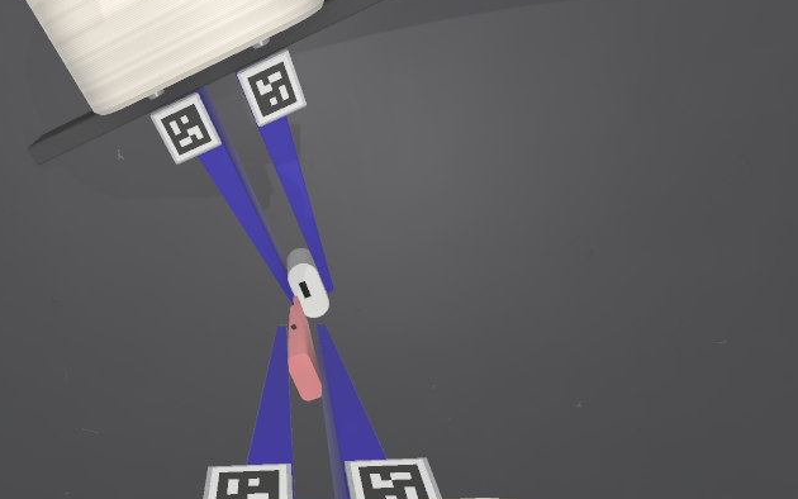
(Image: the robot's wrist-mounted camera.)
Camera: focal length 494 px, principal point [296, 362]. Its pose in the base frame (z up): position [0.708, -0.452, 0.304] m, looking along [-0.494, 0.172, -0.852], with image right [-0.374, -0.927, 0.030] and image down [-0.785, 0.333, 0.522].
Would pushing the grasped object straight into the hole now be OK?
No. Shift the grasped object 3.4 mm to the right and 2.7 mm nearer to the camera. Then guide it straight in.
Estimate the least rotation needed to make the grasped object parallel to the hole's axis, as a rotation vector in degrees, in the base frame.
[0, 0, 0]
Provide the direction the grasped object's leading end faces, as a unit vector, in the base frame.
[0.00, 0.01, -1.00]
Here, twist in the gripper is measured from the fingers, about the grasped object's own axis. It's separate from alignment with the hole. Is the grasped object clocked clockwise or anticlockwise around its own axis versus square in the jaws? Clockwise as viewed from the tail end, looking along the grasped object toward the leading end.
anticlockwise
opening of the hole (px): [304, 289]
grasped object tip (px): [298, 302]
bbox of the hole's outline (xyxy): [298, 281, 311, 298]
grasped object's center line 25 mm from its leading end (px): [300, 332]
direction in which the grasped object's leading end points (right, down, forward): [-0.04, -0.52, 0.85]
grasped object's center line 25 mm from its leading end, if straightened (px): [300, 332]
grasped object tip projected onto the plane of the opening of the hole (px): [297, 296]
